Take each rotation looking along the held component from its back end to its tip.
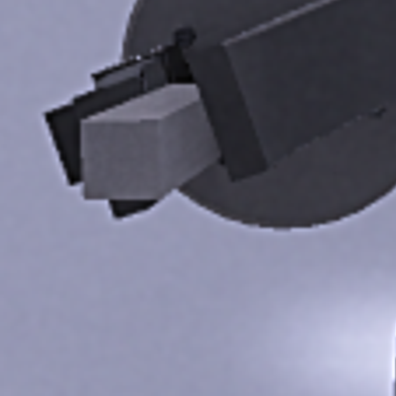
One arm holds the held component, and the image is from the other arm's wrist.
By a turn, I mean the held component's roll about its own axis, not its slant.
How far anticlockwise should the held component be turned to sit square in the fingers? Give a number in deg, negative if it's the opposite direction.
-18
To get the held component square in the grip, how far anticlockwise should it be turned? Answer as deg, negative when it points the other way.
-18
